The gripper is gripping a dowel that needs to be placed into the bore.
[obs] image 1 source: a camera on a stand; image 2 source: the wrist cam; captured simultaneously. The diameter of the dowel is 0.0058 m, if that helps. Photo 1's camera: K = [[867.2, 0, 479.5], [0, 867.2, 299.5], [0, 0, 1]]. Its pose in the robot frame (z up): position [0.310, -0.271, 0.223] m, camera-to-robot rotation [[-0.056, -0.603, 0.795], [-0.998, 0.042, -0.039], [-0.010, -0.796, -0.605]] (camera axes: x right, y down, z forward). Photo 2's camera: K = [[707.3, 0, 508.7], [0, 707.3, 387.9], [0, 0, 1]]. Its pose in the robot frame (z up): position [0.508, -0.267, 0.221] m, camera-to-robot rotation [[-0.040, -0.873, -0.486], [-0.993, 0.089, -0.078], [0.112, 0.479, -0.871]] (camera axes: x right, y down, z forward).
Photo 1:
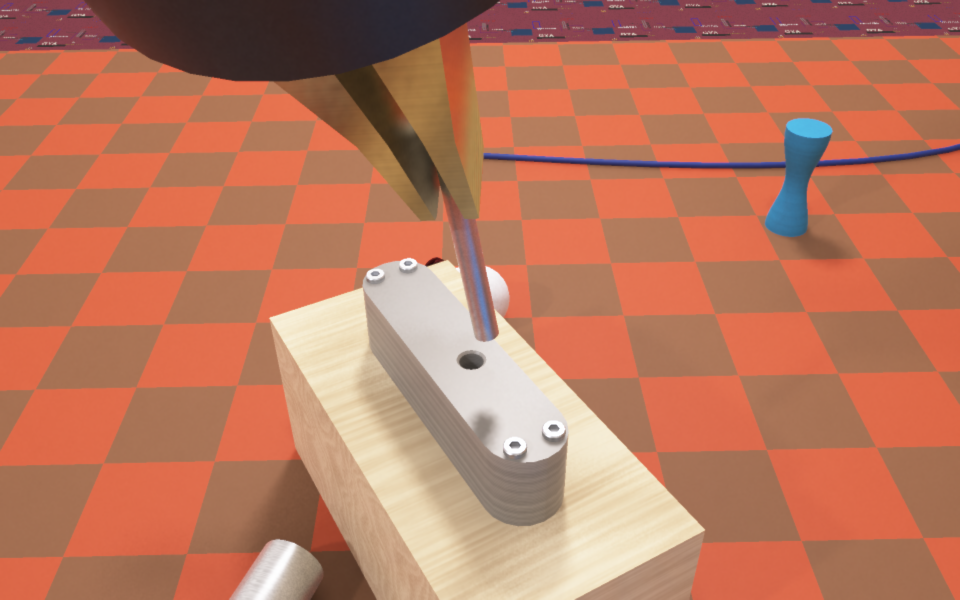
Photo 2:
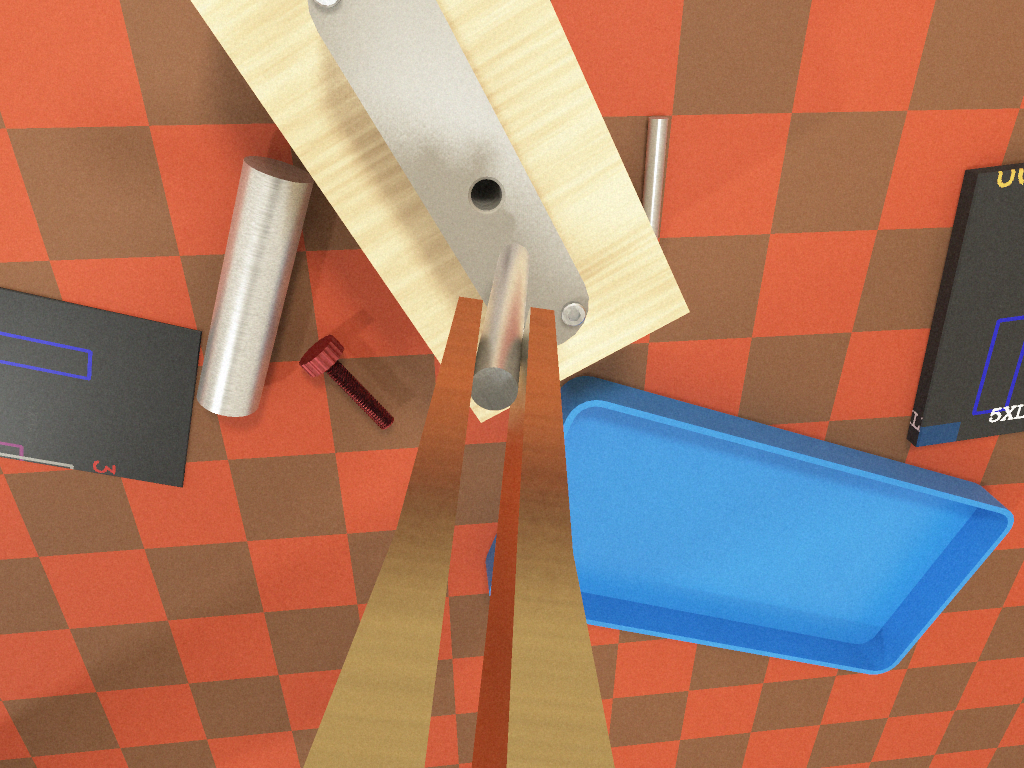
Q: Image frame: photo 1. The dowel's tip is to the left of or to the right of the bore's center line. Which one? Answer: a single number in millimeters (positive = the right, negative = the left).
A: 3.8
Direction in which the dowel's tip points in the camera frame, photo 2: [0.05, -0.45, 0.89]

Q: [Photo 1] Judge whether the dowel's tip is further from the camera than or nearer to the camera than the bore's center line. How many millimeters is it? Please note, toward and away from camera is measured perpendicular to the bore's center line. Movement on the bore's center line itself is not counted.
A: Nearer, 8.1 mm
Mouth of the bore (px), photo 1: [471, 359]
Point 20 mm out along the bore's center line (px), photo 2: [496, 223]
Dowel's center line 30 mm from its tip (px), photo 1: [462, 224]
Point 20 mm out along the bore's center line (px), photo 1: [470, 296]
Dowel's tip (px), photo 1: [486, 333]
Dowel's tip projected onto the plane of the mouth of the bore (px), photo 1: [487, 381]
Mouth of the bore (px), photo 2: [486, 195]
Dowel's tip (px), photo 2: [514, 258]
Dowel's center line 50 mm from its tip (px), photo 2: [495, 377]
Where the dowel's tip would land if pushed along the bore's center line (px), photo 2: [505, 235]

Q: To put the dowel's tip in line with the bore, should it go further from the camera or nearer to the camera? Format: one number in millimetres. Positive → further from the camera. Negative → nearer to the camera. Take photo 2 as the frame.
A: -8.9
